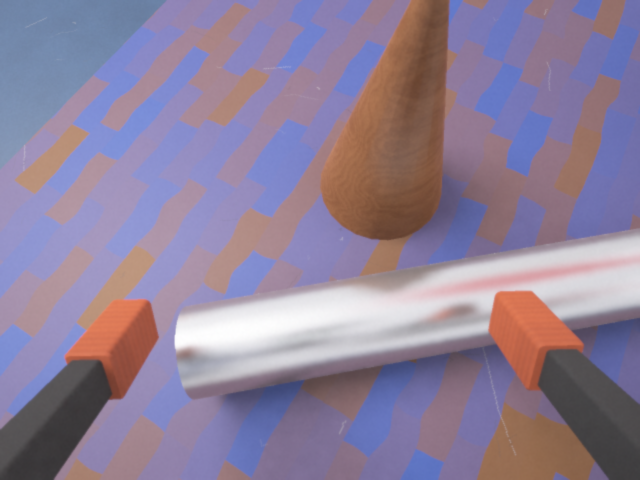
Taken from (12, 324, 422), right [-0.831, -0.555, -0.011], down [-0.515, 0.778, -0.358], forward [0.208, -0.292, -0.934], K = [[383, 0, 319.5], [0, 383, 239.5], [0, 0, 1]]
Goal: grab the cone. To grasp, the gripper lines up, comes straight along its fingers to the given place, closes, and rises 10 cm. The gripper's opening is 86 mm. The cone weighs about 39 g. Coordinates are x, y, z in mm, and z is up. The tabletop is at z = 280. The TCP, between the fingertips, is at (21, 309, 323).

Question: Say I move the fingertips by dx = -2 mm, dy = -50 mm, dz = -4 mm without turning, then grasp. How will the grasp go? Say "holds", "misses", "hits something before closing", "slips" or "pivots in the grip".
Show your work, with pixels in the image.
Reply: Open fingertips: (278, 186) and (561, 180)
Their height above the table: 39 mm
Way in: clear.
Between the pads: nothing. They close 5 mm short of it.
Answer: misses
